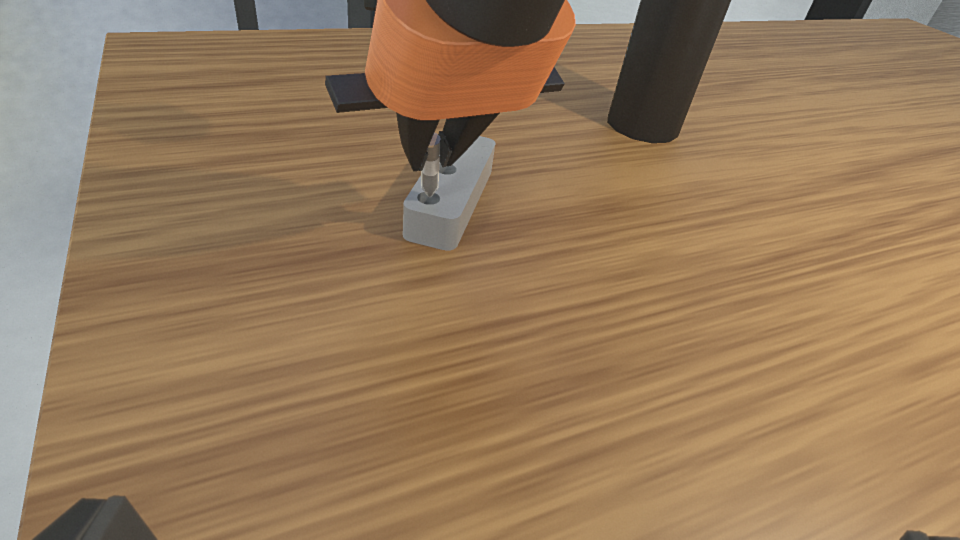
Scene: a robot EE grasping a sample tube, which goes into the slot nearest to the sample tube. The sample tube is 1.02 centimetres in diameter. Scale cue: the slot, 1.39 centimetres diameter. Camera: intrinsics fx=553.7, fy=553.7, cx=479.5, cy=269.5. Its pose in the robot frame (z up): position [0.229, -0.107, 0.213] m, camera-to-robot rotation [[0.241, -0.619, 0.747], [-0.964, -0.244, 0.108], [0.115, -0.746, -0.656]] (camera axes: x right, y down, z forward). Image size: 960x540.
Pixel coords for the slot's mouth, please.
[428, 198]

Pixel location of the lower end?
[429, 195]

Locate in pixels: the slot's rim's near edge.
[428, 204]

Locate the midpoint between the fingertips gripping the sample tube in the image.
[427, 159]

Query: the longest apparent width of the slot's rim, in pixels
23

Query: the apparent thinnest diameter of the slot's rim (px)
13

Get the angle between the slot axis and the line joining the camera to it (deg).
55.8

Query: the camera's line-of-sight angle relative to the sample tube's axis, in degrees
39.0

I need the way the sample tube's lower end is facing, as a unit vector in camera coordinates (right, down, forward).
[-0.09, 0.52, 0.85]

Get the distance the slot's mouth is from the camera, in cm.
33.7 cm

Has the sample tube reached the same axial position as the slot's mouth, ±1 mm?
Yes

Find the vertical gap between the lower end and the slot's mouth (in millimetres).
0.5

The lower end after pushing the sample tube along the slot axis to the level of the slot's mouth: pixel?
[429, 196]

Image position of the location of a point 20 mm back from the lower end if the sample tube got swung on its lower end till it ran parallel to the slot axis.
[431, 167]

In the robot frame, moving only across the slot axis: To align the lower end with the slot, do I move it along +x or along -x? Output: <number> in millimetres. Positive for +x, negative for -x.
-1.6

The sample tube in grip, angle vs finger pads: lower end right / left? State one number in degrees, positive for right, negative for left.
11.2

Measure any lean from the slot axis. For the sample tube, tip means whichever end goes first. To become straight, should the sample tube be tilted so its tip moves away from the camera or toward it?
It should be tilted so its tip moves toward the camera.

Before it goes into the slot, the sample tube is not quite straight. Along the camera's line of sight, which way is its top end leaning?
Toward the camera

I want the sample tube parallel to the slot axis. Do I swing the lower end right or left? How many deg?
1.8° left

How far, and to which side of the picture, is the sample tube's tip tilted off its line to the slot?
1.8° to the right

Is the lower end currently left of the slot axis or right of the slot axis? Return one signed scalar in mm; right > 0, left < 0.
0.5

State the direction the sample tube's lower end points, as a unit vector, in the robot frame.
[0.29, 0.05, -0.96]

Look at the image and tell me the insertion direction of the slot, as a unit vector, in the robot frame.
[0.00, 0.00, -1.00]

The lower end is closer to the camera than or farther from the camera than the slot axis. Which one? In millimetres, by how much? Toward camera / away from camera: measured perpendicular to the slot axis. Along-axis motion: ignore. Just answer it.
1.5 mm farther

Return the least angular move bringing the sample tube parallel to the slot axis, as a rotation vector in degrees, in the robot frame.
[-3, 17, 0]

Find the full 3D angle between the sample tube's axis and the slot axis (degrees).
17.1
